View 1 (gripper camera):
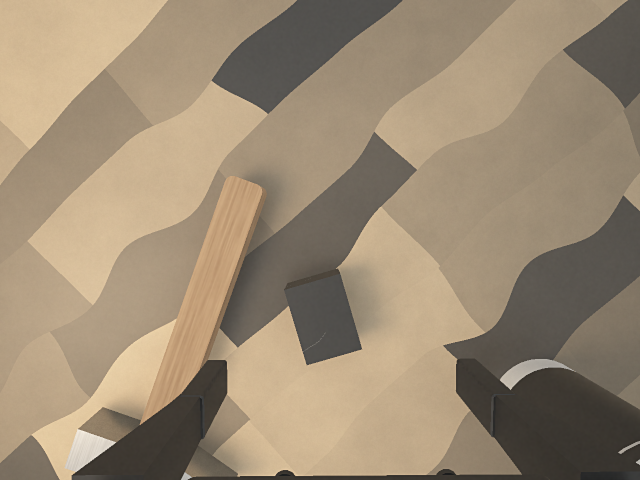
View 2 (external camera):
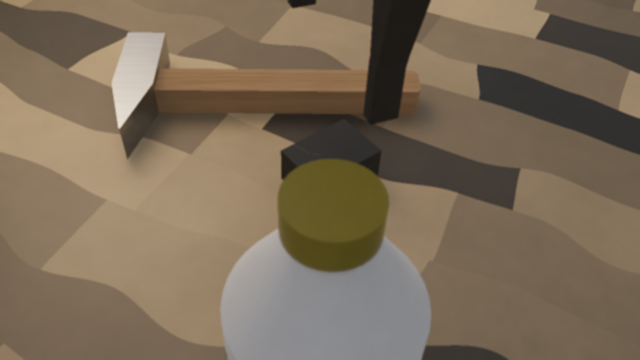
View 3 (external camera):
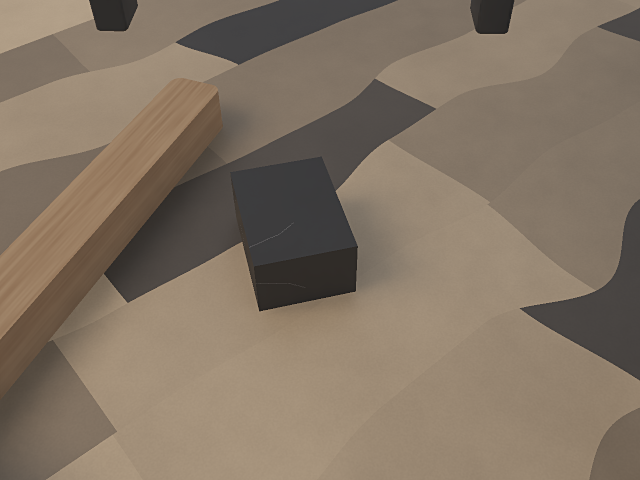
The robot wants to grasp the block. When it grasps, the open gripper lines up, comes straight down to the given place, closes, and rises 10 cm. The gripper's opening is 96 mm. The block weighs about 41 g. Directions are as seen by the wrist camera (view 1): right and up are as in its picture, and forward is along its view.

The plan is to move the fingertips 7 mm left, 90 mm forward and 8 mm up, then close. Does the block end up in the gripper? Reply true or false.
true

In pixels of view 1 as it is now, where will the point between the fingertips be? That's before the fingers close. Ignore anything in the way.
(323, 314)

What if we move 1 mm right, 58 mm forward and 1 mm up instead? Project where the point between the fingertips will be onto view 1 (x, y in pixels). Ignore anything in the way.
(336, 337)

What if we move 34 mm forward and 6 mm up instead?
(337, 339)

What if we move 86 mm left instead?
(136, 376)

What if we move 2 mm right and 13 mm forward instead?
(344, 365)
